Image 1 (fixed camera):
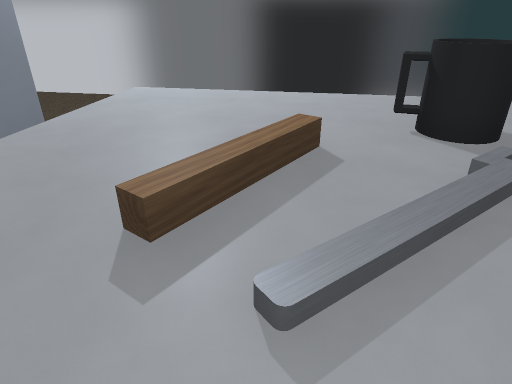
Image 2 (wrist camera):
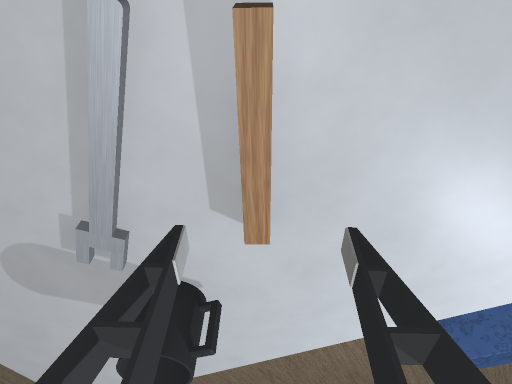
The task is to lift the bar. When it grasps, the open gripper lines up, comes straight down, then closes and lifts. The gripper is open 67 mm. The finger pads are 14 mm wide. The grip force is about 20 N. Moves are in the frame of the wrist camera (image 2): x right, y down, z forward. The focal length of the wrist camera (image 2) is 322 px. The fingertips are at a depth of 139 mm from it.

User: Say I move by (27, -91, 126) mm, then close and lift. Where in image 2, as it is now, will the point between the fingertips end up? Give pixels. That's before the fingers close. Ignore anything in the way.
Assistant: (293, 105)

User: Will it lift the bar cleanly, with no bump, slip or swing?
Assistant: No
